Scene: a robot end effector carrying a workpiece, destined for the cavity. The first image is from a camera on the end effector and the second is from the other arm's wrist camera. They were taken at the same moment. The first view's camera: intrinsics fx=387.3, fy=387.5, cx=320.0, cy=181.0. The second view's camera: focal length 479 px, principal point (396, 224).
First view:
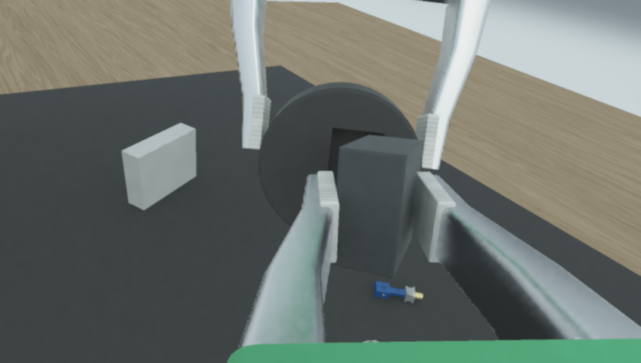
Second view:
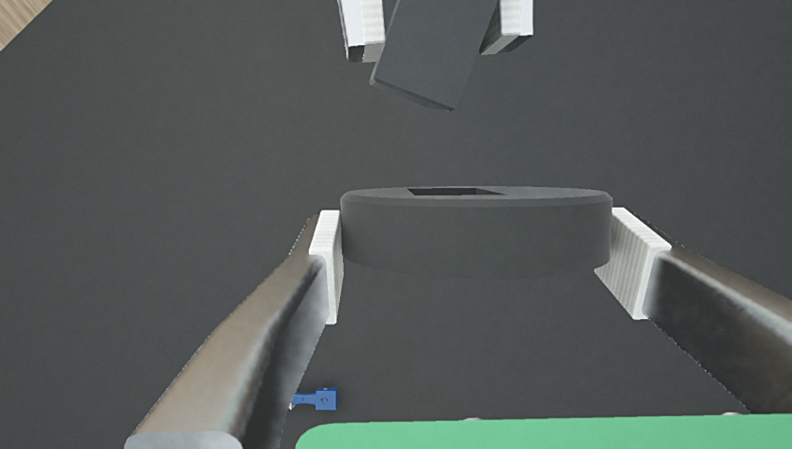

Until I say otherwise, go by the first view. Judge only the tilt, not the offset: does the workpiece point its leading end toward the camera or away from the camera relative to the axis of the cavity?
Away
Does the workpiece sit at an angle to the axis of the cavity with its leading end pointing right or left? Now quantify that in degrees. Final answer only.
17° right
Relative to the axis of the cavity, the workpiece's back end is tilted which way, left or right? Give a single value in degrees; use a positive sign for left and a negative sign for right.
17
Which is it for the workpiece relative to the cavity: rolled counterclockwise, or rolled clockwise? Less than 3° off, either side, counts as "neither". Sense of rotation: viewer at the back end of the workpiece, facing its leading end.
Counterclockwise
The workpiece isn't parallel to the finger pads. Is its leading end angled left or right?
Right
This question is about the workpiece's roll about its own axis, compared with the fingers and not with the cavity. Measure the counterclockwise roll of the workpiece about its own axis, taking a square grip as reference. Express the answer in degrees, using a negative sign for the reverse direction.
-2
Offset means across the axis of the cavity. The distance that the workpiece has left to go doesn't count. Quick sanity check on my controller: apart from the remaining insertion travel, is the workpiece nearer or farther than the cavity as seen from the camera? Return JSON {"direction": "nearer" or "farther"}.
{"direction": "nearer"}
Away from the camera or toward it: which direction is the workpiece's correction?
Away from the camera.
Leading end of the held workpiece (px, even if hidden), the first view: (390, 187)
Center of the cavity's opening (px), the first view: (352, 174)
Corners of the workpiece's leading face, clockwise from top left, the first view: (371, 136), (421, 142), (409, 236), (363, 227)
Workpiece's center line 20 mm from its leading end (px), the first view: (380, 198)
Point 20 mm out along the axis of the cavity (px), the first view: (354, 190)
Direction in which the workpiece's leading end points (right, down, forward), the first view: [0.37, -0.21, 0.90]
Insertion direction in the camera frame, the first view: [0.04, -0.39, 0.92]
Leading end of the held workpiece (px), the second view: (405, 96)
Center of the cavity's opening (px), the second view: (449, 191)
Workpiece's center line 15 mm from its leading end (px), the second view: (423, 47)
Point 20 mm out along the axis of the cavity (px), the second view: (450, 128)
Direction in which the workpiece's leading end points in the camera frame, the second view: [-0.35, 0.91, 0.21]
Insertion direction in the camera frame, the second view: [0.01, 0.99, 0.12]
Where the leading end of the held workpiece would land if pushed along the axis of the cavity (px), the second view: (406, 192)
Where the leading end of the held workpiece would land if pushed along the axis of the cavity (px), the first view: (383, 164)
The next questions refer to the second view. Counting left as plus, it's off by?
14 mm
